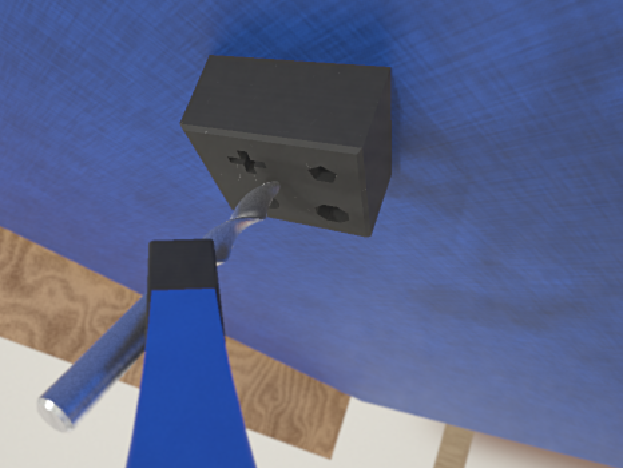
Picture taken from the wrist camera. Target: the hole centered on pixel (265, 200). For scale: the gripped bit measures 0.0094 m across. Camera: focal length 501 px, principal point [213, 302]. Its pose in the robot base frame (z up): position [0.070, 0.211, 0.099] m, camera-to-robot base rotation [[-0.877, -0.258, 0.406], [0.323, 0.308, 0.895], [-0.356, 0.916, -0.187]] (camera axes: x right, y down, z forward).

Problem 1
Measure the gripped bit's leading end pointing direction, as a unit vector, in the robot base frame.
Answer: [-0.04, 0.54, -0.84]
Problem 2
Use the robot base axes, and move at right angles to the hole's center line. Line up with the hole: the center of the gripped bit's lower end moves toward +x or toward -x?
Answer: +x
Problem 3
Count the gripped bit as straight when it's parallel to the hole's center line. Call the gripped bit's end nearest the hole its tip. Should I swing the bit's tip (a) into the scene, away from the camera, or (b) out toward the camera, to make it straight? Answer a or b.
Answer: b
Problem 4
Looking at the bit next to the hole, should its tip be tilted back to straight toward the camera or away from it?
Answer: Its tip should be tilted back toward the camera.
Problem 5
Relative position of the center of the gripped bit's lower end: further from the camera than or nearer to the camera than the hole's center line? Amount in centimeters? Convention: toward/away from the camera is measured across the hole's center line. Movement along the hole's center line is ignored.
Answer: 1.76 cm nearer
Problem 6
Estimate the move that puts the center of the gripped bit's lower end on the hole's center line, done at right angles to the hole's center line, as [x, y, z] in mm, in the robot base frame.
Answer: [7.4, 15.9, 0.0]
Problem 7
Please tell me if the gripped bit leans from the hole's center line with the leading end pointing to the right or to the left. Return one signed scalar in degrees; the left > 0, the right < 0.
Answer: -14
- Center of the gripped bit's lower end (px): [270, 191]
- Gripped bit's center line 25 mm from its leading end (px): [232, 230]
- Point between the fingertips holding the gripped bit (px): [182, 278]
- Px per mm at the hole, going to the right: 2.8
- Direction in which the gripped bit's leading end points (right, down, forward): [0.51, -0.59, 0.63]
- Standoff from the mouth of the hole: 0.38 cm
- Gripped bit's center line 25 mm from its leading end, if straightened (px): [243, 261]
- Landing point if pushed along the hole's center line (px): [274, 180]
